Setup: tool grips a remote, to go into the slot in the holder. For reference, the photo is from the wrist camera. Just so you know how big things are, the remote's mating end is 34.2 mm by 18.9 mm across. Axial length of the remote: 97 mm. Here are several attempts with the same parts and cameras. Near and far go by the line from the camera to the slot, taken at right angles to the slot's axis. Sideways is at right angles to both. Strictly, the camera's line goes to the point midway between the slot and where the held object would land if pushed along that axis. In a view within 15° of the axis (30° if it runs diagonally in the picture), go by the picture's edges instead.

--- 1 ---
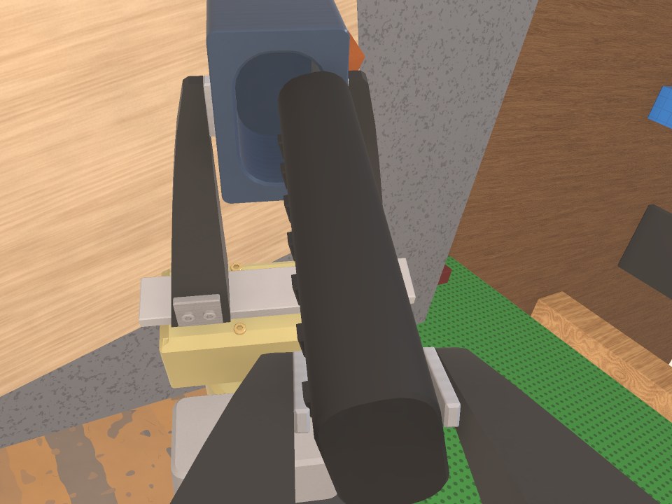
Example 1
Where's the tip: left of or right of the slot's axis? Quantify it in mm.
Right, 10.1 mm
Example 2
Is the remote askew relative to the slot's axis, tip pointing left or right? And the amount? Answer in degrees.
Right, 2°
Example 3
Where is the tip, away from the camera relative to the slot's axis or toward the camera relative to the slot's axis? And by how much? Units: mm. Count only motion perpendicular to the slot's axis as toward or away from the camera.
Away, 2.6 mm
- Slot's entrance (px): (281, 123)
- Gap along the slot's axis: 3.6 mm

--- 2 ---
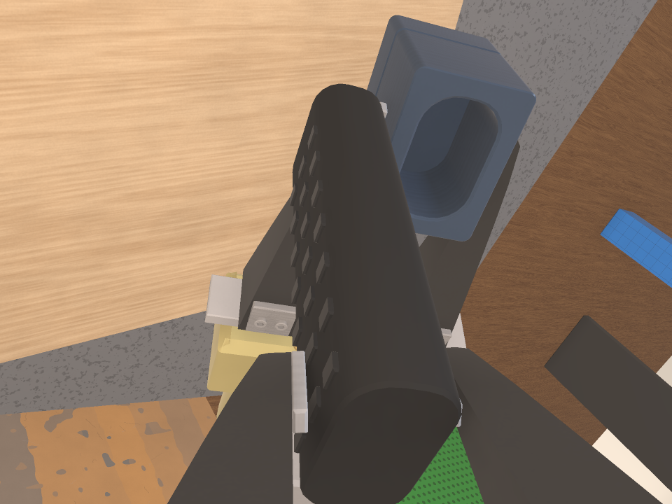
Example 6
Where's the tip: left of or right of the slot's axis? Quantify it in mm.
Left, 27.0 mm
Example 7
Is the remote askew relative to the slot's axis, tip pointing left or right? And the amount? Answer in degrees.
Right, 2°
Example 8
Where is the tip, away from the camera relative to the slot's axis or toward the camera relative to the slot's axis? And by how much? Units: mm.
Toward, 19.1 mm
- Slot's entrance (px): (445, 163)
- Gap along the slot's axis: 1.9 mm

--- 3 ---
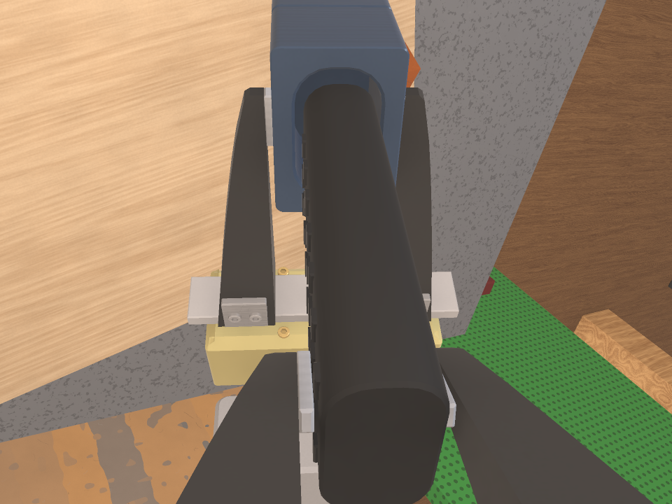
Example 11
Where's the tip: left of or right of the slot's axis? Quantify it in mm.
0.0 mm
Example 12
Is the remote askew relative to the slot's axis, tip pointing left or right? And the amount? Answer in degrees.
0°
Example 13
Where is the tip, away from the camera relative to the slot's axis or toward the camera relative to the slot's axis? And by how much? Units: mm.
0.0 mm
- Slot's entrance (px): (337, 137)
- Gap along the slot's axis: 2.7 mm

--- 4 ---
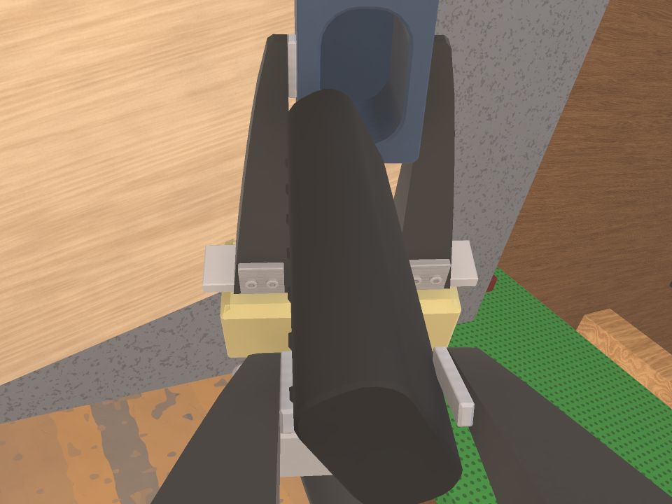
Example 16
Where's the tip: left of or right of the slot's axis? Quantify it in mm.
Left, 10.1 mm
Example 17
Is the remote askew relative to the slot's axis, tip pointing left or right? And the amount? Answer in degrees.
0°
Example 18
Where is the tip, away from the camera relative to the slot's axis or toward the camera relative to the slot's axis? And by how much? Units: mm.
Away, 12.9 mm
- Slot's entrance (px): (363, 83)
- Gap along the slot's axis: 7.6 mm

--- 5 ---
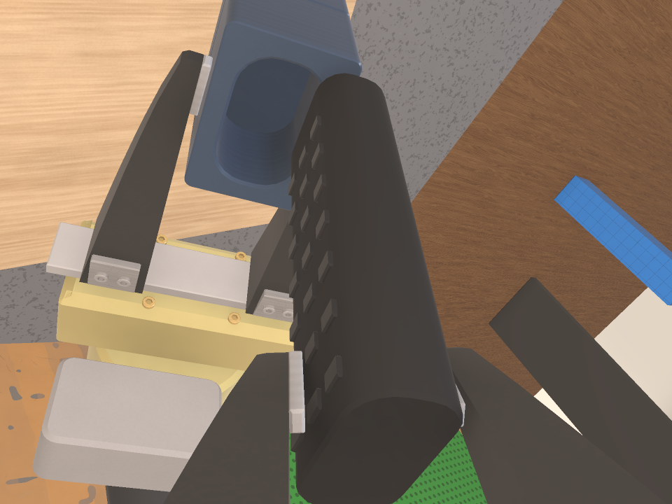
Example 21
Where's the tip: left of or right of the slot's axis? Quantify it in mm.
Right, 18.2 mm
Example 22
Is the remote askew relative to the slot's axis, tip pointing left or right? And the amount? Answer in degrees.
Right, 1°
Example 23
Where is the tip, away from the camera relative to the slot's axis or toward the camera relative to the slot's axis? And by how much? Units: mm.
Away, 1.6 mm
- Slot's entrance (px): (268, 128)
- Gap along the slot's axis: 1.7 mm

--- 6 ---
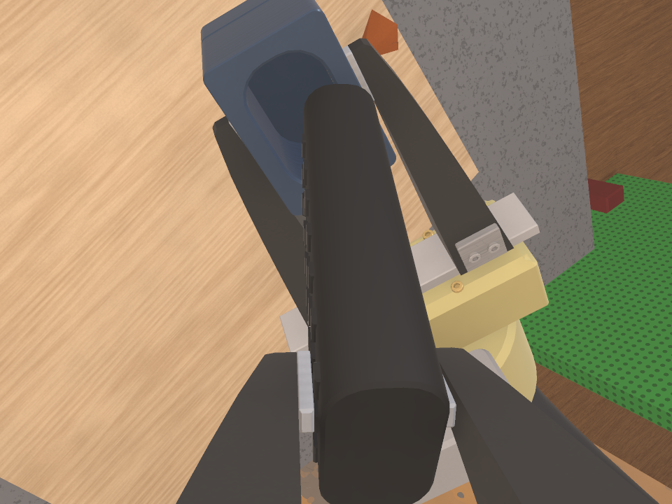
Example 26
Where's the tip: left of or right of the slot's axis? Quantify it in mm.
Right, 5.9 mm
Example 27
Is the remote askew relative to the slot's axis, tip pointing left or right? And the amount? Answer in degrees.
Right, 8°
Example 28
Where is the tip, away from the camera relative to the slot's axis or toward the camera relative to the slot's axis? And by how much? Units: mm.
Away, 6.3 mm
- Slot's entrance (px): (306, 122)
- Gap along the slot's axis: 6.1 mm

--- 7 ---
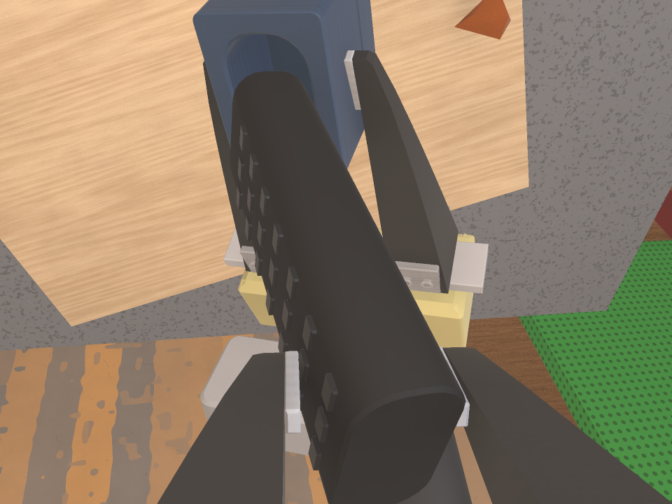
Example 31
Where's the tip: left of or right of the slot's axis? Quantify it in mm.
Right, 2.4 mm
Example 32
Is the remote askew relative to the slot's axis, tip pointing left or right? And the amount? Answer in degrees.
Left, 26°
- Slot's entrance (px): (273, 102)
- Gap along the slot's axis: 12.5 mm
